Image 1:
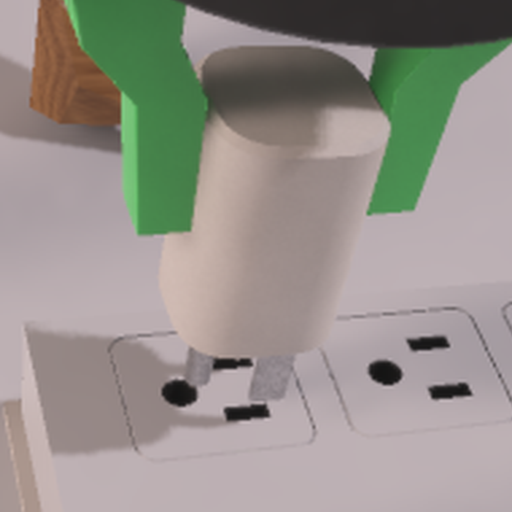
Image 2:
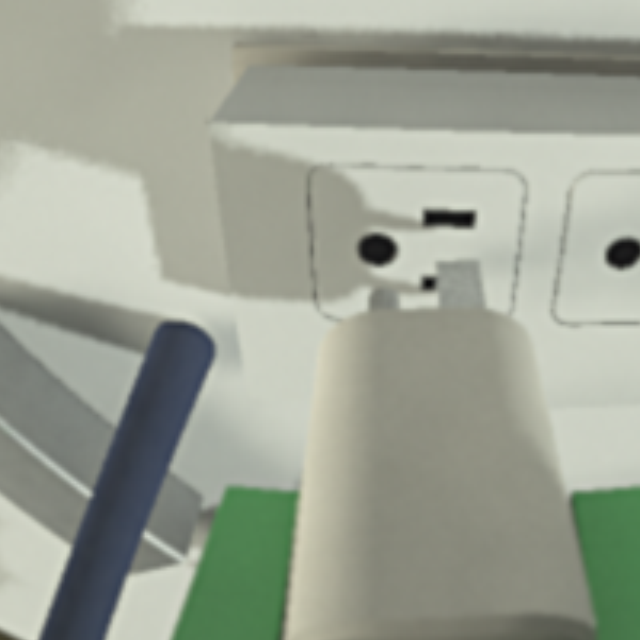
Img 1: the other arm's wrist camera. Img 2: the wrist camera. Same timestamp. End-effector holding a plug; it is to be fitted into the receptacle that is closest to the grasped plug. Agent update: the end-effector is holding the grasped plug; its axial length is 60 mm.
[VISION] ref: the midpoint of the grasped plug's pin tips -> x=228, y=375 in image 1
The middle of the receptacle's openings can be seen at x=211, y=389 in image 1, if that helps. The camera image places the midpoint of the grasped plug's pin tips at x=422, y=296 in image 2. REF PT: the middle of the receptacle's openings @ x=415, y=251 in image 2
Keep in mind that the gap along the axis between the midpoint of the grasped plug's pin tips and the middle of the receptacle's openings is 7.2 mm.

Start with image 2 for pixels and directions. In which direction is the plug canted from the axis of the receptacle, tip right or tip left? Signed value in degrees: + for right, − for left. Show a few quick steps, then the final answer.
Tip at x=422, y=296
50 mm back along its center line: x=437, y=593
If it were straight, that would be at x=415, y=593
The difference has a component of 21.8 px right
At about 10.02 px/mm, that's 21.8 / 10.02 = 2.2 mm
Its back end leans asin(2.2 / 50) = 3° that way, so its tip points left
Answer: -3
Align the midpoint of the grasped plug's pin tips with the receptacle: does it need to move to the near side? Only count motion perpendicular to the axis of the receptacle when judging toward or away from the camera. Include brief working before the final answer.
Image 2: tip at x=422, y=296, receptacle at x=415, y=251
Image 1: tip at x=228, y=375, receptacle at x=211, y=389
Let g be the gap along the axis, d the offset away from image 2's camera, and s the offset to the right in image 2
s ≈ 1.4 mm
In image 2 it looks 6.9 mm out along the axis: 0.58 g + 0.82 d - 0.01 s = 6.9
In image 1 it looks 2.9 mm out along the axis: 0.68 g - 0.69 d + 0.24 s = 2.9
Solving: g = 7.2 mm, d = 3.4 mm
Answer: yes
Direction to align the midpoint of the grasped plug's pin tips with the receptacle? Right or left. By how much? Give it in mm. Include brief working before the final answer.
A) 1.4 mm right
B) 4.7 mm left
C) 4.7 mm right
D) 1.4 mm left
Tip at x=422, y=296, receptacle at x=415, y=251
Gap along the axis ≈ 7.2 mm
Pushed straight in, it lands at x=423, y=269
Its miss has a component of 9.1 px right
Scale that way ≈ 6.29 px/mm
Offset = 9.1 / 6.29 = 1.4 mm
Answer: D
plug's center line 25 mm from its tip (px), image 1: x=251, y=271
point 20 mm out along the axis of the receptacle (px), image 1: x=224, y=311
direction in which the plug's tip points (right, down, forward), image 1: [-0.18, 0.66, 0.73]
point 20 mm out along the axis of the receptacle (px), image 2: x=411, y=335
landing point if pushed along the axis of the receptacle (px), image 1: x=223, y=402
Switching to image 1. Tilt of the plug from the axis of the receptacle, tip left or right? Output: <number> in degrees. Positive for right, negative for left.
-2
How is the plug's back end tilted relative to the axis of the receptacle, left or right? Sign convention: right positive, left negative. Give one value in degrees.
+2
